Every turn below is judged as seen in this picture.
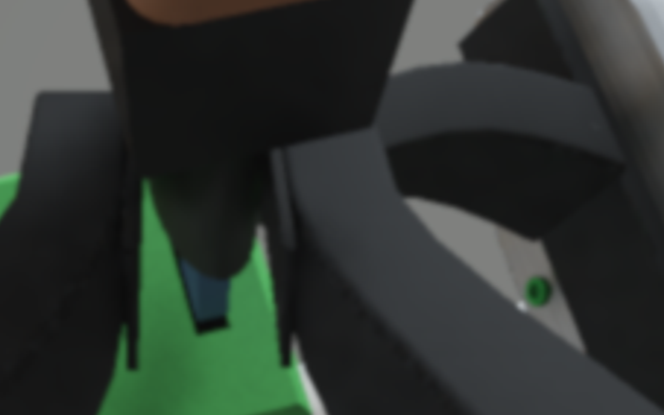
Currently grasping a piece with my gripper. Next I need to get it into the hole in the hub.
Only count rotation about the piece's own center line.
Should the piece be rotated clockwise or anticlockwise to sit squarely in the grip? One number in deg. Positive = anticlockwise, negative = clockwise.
-14
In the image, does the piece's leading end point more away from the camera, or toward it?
away
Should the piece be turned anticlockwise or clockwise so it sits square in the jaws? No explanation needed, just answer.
clockwise
